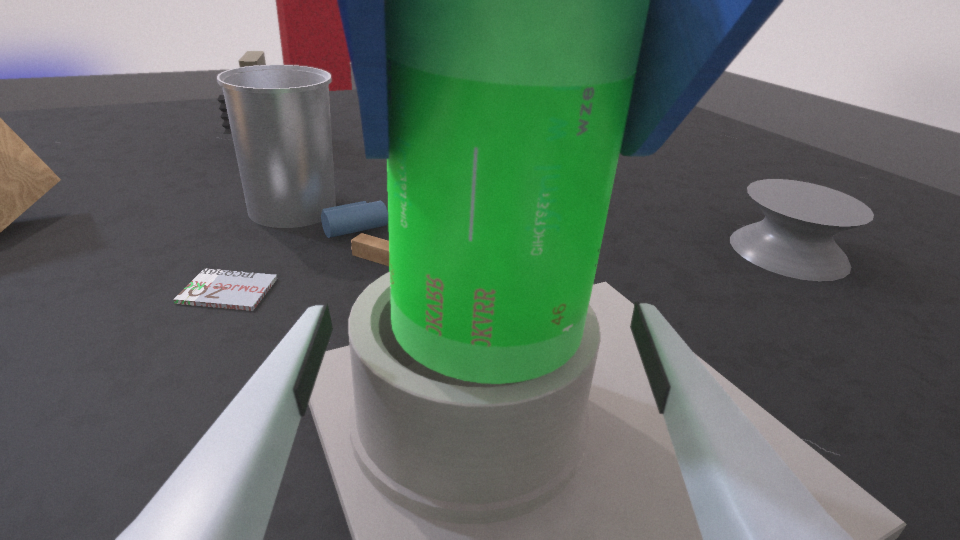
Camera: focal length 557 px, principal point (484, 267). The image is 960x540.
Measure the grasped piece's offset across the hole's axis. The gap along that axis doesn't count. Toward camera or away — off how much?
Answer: 3.9 mm toward the camera.
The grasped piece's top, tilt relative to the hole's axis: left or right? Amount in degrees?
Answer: right, 1°
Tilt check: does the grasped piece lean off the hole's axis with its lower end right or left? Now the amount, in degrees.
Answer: left, 1°
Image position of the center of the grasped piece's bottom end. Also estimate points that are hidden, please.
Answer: (486, 323)
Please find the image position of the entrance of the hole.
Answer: (475, 315)
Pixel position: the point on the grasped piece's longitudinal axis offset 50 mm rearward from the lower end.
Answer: (503, 135)
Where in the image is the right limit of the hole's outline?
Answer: (571, 321)
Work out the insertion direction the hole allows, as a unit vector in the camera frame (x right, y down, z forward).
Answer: [-0.06, 0.86, 0.51]
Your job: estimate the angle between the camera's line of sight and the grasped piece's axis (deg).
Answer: 53°
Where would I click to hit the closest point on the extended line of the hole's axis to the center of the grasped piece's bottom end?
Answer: (475, 313)
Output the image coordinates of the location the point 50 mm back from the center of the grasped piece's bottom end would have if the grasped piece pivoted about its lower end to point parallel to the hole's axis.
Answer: (500, 134)
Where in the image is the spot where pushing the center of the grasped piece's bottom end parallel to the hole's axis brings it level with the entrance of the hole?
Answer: (486, 324)
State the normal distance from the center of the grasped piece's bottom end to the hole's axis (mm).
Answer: 5.0 mm
